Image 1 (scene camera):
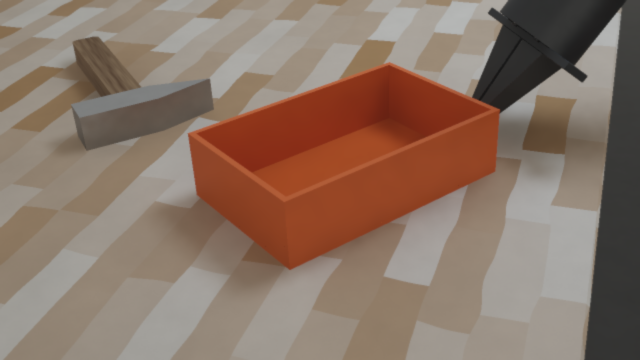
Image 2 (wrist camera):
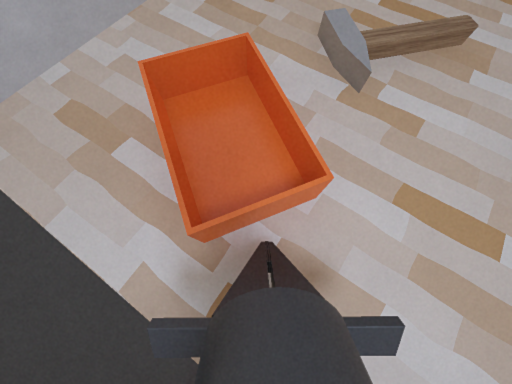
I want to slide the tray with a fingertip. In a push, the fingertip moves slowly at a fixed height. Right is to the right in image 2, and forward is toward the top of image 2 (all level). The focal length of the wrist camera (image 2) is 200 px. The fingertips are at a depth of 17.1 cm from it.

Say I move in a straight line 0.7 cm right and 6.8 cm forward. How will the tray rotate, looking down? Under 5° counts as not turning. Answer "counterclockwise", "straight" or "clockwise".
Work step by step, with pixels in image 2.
The push goes from (266, 245) to (272, 173).
In image 2, it goes mostly up.
The center of mass is at (228, 135). Projected to the push's height, it's at (229, 140).
The push's line passes right of the center of mass.
Pushing up, right of the center of mass, turns it counterclockwise.
Answer: counterclockwise

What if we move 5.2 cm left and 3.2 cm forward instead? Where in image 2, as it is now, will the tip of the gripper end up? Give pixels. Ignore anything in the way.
(208, 209)

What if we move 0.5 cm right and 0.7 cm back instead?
(272, 254)

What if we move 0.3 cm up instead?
(266, 245)
